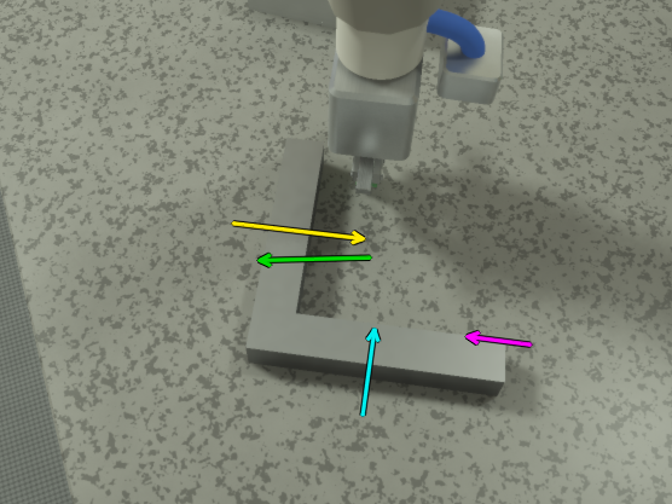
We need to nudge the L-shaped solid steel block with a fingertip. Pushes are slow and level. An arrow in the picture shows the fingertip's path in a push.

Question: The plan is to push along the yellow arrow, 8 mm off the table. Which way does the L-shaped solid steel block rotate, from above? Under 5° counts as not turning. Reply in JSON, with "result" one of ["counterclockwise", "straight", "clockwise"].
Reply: {"result": "clockwise"}
